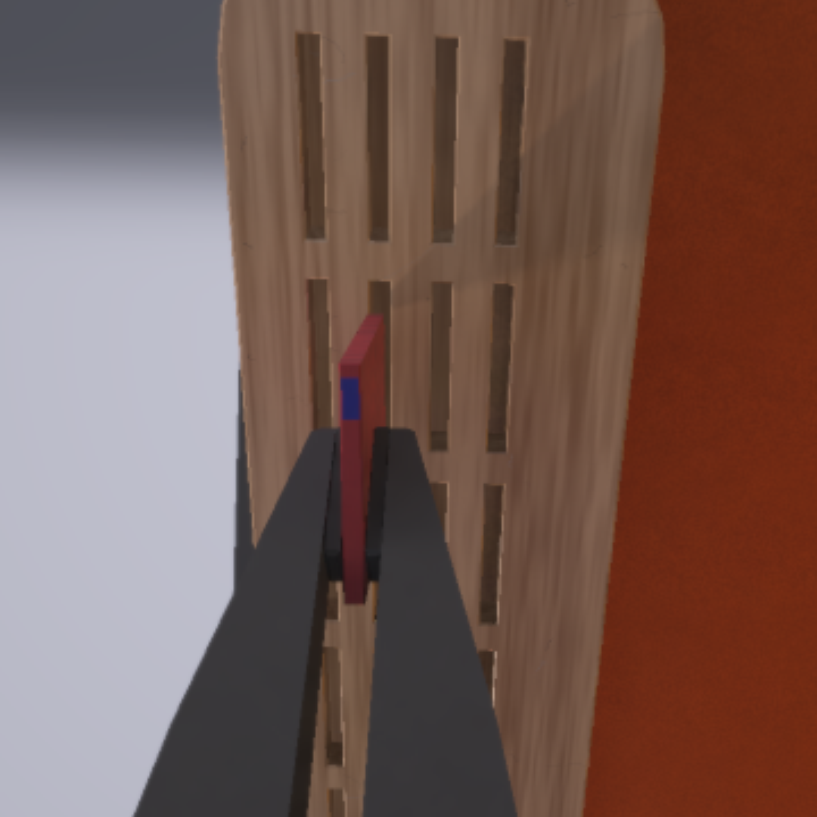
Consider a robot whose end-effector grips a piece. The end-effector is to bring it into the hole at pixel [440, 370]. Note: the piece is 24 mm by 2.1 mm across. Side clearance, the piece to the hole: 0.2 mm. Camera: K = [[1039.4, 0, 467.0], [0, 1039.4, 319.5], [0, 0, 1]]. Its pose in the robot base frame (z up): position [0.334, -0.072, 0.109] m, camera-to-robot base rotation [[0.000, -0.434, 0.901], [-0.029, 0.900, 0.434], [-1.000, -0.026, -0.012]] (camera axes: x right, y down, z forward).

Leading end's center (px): (377, 408)
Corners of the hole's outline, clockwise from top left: (432, 283), (452, 283), (448, 451), (429, 451)
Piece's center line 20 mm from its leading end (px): (362, 452)
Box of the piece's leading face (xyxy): [367, 314, 386, 500]
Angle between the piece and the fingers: 37°
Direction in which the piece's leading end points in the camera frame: [-0.01, -0.15, 0.99]
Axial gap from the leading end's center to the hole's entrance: 3.6 mm
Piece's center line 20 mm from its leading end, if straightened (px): (362, 502)

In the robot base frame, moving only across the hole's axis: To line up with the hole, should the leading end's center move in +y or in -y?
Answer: -y

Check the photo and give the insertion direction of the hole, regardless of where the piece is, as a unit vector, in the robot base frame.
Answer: [1.00, 0.00, 0.00]

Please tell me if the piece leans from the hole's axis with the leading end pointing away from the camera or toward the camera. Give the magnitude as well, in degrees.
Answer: 17° away

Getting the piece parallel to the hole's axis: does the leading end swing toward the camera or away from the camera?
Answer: Toward

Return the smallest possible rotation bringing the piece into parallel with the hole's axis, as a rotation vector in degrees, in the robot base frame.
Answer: [0, 0, -17]

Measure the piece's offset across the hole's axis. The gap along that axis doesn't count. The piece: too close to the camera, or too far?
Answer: Too far

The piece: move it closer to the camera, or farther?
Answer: Closer
